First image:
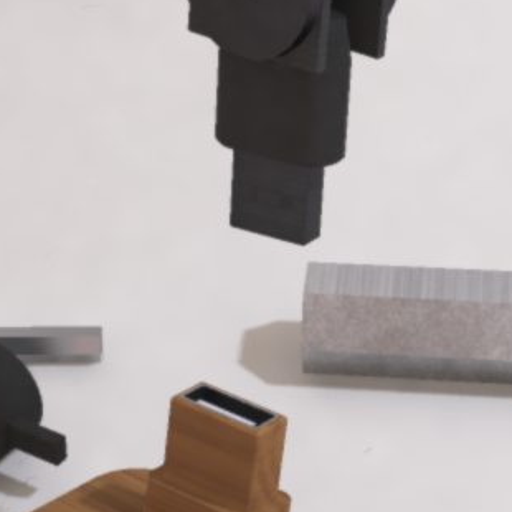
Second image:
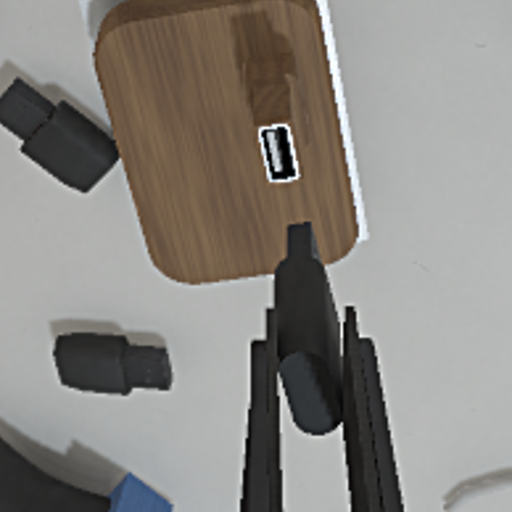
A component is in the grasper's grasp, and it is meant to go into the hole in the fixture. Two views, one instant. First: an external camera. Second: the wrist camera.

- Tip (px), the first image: (274, 232)
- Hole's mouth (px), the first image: (229, 406)
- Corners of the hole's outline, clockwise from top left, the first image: (182, 396), (203, 385), (276, 416), (255, 427)
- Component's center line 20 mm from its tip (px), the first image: (282, 92)
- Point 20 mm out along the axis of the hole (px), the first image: (245, 276)
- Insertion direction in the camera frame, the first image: [-0.08, 0.91, 0.40]
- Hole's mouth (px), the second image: (278, 153)
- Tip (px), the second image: (305, 250)
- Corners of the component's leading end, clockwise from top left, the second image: (285, 224), (310, 220), (325, 274), (300, 279)
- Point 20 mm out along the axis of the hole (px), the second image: (282, 222)
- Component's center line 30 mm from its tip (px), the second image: (310, 385)
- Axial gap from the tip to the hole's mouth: 26 mm
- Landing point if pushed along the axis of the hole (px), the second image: (297, 157)
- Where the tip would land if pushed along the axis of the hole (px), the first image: (252, 402)

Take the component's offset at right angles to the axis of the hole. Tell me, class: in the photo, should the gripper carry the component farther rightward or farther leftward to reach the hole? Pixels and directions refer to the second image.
It should carry it farther leftward.

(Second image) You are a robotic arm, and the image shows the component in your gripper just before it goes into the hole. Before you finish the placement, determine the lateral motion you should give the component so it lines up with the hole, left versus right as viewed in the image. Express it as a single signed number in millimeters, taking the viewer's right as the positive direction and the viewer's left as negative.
-4 mm

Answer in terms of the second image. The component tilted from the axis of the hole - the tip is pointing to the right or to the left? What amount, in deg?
Right, 2°

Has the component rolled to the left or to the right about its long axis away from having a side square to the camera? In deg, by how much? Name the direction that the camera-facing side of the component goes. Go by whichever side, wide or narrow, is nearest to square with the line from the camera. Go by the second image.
Left, 11°

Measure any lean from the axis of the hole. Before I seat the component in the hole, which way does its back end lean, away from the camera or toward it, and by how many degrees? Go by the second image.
Toward the camera, by 3 degrees.

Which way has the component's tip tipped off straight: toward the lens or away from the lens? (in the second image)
Away from the lens, by 3°.

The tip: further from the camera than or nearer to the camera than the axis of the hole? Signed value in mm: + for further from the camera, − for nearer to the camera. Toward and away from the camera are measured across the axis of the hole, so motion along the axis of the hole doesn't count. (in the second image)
1

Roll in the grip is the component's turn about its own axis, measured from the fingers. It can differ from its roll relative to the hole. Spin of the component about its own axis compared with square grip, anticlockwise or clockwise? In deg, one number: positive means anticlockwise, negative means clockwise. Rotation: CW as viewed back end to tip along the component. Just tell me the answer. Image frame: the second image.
13

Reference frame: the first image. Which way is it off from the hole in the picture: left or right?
Right

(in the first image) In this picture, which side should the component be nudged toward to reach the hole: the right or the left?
It should be nudged toward the left.
